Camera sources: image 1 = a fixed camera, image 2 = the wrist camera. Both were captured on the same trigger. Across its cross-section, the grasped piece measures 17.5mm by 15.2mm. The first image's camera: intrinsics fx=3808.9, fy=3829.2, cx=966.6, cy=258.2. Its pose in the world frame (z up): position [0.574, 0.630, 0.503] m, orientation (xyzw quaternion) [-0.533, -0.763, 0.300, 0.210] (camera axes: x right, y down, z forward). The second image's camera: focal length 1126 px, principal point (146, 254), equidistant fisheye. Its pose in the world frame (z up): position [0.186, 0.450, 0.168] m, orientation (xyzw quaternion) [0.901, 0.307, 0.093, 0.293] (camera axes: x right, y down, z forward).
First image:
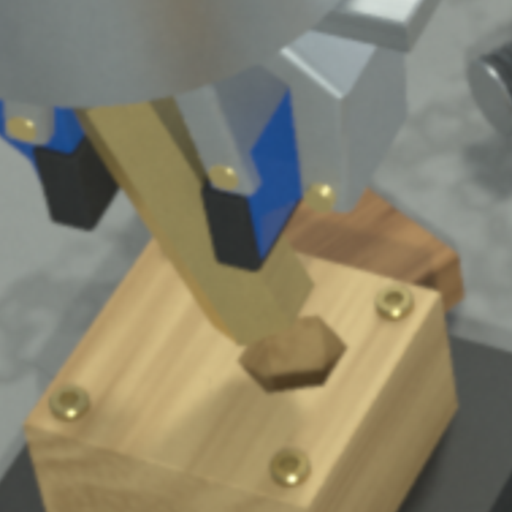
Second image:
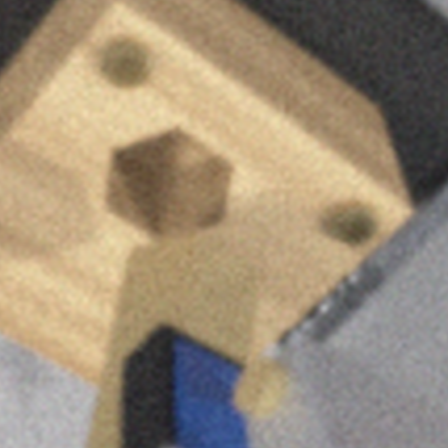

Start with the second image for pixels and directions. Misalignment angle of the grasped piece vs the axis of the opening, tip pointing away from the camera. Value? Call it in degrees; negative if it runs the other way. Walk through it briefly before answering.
If it were straight, the grasped piece would be seen about 37° from end-on
It's seen about 54° from end-on
Its back end leans 54 - 37 = 17° away from the camera, so its tip points towards the camera
Final answer: -17
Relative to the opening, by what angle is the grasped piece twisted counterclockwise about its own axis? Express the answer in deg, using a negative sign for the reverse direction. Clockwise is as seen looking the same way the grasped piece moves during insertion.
2
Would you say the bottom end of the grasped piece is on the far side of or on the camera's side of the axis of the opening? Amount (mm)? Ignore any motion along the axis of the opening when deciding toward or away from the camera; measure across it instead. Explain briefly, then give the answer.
The second image: tip at (191, 280), opening at (168, 187)
The first image: tip at (263, 305), opening at (292, 353)
Let g be the gap along the axis, d the offset away from the second image's camera, and s the offset to the right in the second image
s ≈ 2.6 mm
In the second image it looks 10.8 mm out along the axis: 0.54 g + 0.84 d - 0.01 s = 10.8
In the first image it looks 8.2 mm out along the axis: 0.68 g - 0.06 d - 0.73 s = 8.2
Solving: g = 15.1 mm, d = 3.2 mm
Final answer: 3.2 mm to the far side
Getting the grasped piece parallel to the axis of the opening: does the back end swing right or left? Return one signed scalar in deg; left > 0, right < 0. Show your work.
Tip at (191, 280)
10 mm back along its center line: (179, 352)
If it were straight, that would be at (193, 335)
The difference has a component of 14.6 px left
At about 9.11 px/mm, that's 14.6 / 9.11 = 1.6 mm
Its back end leans asin(1.6 / 10) = 9° that way, so its tip points right
Final answer: -9
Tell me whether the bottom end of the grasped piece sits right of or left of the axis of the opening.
Right
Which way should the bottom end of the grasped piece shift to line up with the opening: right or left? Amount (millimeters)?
2.6 mm left
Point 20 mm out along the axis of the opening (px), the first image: (276, 268)
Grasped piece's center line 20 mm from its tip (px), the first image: (206, 215)
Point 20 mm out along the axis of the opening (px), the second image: (169, 284)
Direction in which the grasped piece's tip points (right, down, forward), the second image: [0.16, -0.79, 0.60]
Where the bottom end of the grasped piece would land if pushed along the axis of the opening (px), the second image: (189, 207)
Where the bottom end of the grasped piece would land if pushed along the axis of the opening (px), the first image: (276, 370)
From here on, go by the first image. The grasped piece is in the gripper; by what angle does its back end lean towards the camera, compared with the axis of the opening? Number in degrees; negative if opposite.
-8
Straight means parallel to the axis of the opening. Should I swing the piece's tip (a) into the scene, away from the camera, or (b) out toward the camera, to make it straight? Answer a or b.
a
